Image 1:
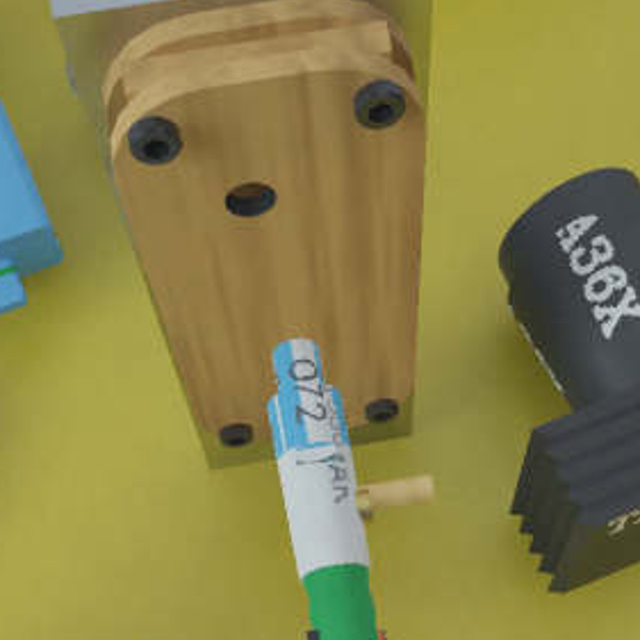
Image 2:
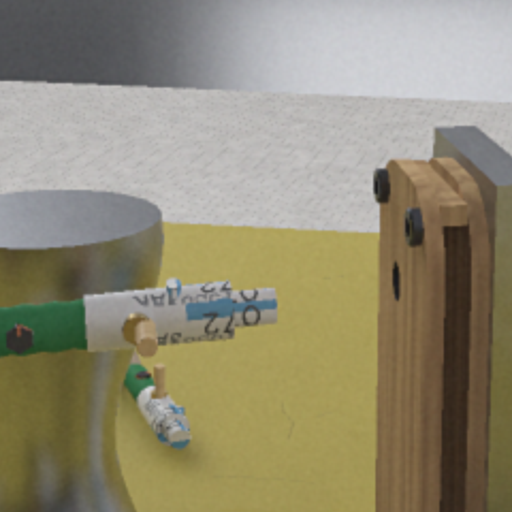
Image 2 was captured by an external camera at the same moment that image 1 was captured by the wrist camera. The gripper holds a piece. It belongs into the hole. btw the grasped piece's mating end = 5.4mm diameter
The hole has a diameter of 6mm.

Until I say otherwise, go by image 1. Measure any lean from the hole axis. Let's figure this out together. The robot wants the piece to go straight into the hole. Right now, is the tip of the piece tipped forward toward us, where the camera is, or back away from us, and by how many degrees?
Forward toward us, 3 degrees.
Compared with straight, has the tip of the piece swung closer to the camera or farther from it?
closer
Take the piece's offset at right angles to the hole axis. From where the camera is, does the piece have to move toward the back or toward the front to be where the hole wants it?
front
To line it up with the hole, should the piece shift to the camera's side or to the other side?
the camera's side
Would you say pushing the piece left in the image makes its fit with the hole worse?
No
